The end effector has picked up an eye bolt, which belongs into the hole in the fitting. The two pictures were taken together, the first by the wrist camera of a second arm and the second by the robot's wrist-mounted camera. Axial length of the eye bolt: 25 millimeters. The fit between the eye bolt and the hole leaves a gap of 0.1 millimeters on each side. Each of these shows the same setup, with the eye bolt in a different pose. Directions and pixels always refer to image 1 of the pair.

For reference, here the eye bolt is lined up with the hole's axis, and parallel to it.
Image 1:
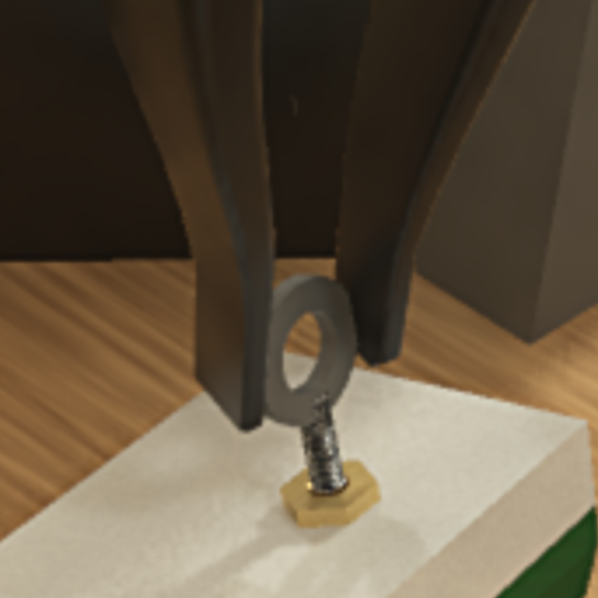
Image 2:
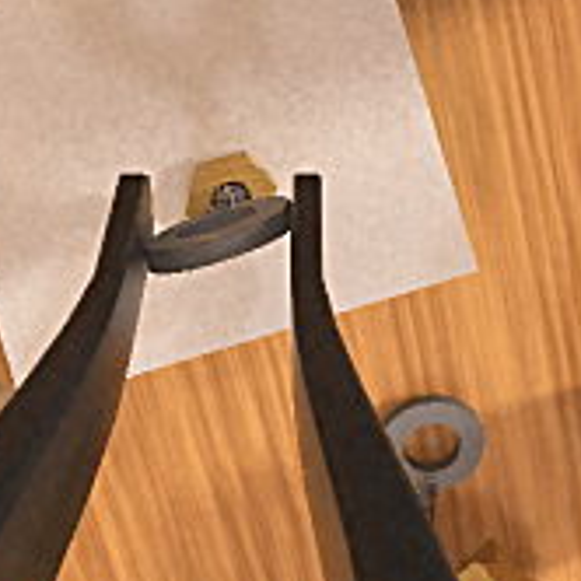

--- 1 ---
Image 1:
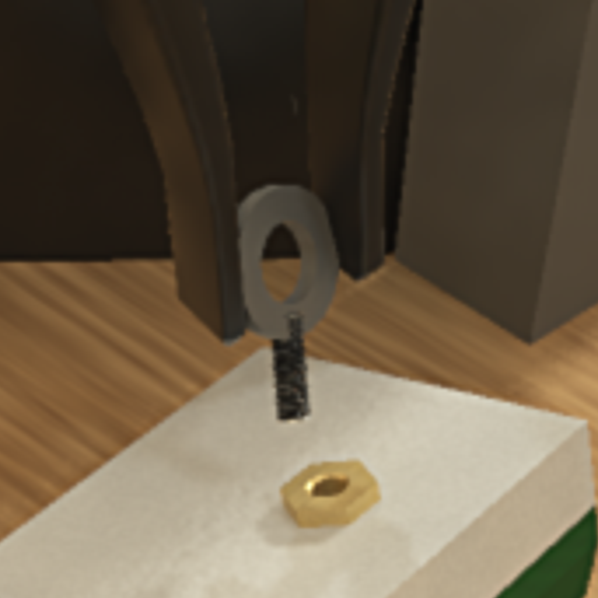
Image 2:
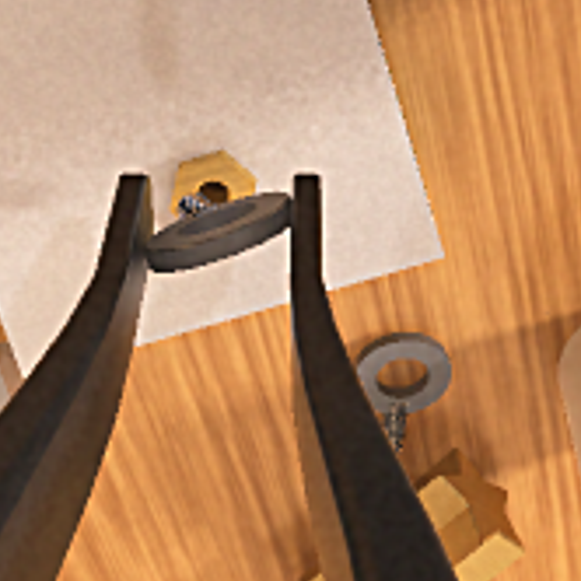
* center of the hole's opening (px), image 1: [328, 485]
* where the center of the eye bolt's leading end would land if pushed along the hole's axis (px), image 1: [307, 485]
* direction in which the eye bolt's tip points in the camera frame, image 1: [0.10, 0.94, 0.32]
